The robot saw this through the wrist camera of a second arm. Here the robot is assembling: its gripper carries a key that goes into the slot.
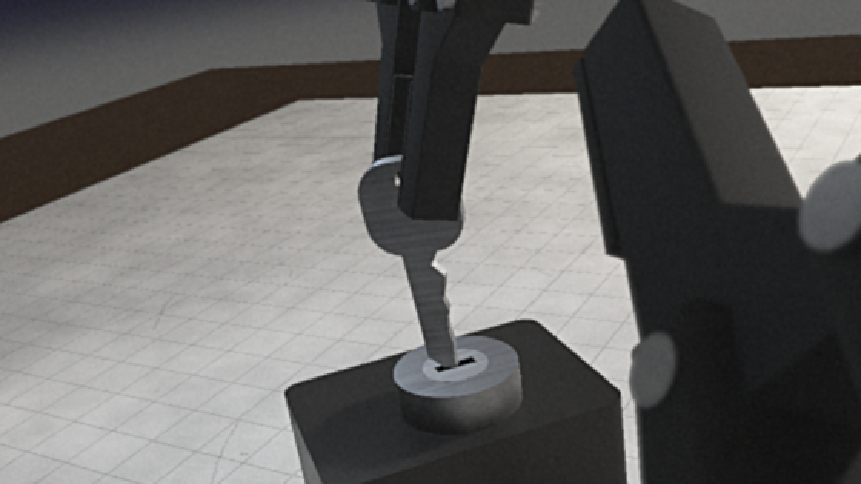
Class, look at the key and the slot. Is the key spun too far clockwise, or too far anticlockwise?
clockwise
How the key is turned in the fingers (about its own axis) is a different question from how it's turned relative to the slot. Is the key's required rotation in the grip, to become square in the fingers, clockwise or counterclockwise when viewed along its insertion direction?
Counterclockwise
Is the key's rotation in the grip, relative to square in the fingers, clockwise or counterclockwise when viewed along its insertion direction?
Clockwise
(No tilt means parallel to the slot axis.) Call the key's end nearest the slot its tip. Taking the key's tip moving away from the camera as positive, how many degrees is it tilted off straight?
2°
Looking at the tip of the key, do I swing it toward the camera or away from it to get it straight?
Toward
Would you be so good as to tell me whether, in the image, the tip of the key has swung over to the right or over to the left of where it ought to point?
It has swung 5° over to the right.
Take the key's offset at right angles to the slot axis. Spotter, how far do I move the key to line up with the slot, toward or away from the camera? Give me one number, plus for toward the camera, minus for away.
-4.4 mm
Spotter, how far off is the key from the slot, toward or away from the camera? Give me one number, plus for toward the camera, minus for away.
+4.4 mm
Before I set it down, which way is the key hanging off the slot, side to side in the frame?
Left
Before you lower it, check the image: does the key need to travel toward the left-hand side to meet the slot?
No
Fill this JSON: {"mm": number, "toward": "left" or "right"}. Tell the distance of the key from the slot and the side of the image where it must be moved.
{"mm": 0.7, "toward": "right"}
